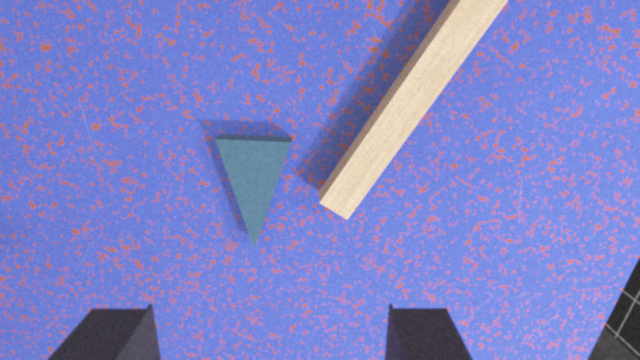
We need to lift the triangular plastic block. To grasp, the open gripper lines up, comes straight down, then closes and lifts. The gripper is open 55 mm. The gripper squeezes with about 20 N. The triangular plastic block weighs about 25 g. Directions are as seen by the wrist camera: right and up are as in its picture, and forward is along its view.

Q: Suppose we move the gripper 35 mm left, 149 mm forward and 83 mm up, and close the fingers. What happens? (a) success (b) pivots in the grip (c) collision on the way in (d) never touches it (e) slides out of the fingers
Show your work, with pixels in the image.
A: Open fingertips: (204, 109) and (290, 110)
Their height above the table: 6 mm
Way in: clear.
Between the pads: nothing. They close 7 mm to the side of it.
Answer: d
